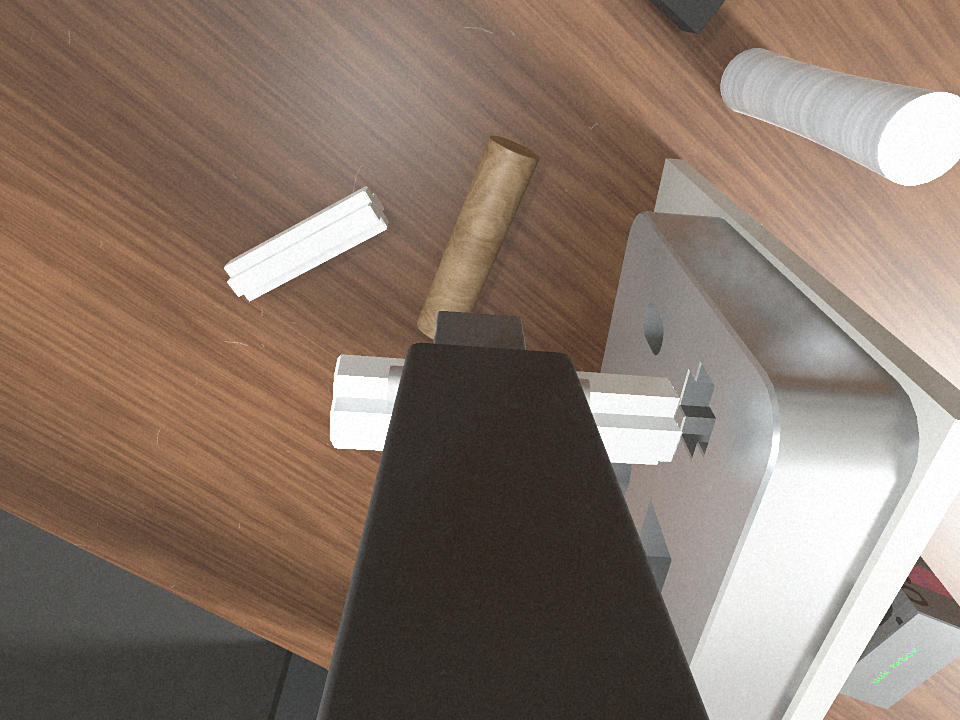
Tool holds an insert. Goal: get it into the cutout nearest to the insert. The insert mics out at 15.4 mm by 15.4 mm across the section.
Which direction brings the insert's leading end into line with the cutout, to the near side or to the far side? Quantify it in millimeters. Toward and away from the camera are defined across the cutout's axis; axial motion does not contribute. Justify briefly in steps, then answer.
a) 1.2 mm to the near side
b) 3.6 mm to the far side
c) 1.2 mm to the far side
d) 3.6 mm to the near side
Tip at [664, 421], cutout at [695, 411]
Gap along the axis ≈ 7.2 mm
Pushed straight in, it lands at [702, 424]
Its miss has a component of 7.3 px to the near side
Scale that way ≈ 2.02 px/mm
Offset = 7.3 / 2.02 = 3.6 mm
So: b
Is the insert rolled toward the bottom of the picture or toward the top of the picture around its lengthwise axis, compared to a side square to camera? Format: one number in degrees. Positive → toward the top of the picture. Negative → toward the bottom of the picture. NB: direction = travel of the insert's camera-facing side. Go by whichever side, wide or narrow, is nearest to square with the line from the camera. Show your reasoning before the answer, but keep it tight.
Across its tip, its midline runs from [654, 451] to [675, 390]
Square to the camera, that would run from [663, 459] to [666, 384]
So it's rolled about 35° toward the bottom of the picture
So: -35
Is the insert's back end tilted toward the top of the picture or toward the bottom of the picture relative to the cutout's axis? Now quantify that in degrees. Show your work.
Tip at [664, 421]
50 mm back along its center line: [399, 405]
If it were straight, that would be at [400, 403]
The difference has a component of 1.2 px toward the bottom of the picture
At about 5.5 px/mm, that's 1.2 / 5.5 = 0.2 mm
Its back end leans asin(0.2 / 50) = 0° that way
So: 0°
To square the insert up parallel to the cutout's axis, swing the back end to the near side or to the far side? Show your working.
If it were straight, the insert would be seen about 71° from end-on
It's seen about 65° from end-on
Its back end leans 71 - 65 = 6° to the near side, so its tip points to the far side
So: Far side
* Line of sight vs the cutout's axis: 69°
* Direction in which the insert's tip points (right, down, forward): [0.99, 0.07, 0.14]
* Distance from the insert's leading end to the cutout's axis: 4.3 mm
